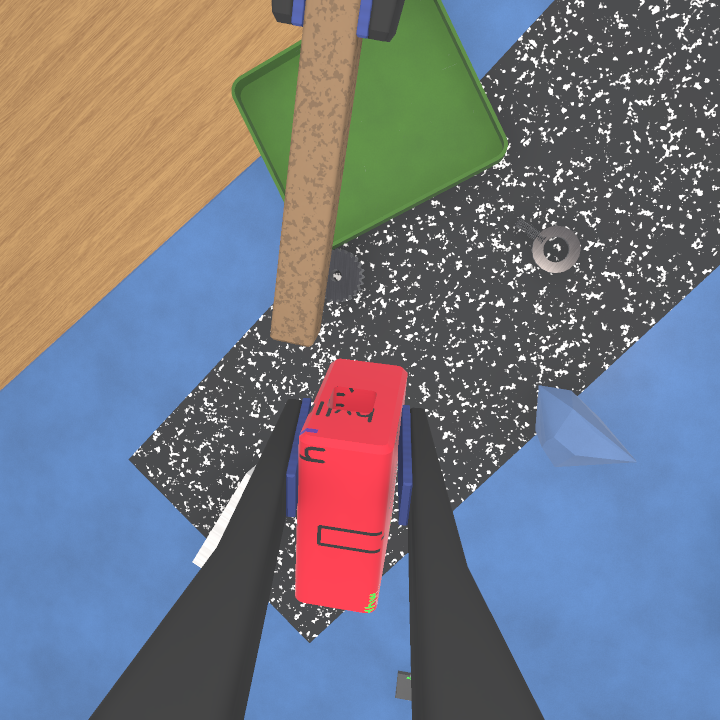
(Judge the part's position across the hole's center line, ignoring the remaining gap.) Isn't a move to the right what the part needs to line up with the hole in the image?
Yes

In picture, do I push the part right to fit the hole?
Yes

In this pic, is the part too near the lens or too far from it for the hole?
Too far

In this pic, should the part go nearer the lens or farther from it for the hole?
Nearer

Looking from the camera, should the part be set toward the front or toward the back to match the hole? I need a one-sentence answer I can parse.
It should be set toward the front.

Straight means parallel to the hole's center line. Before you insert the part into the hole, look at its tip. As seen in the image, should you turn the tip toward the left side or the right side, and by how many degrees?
The right side, 5 degrees
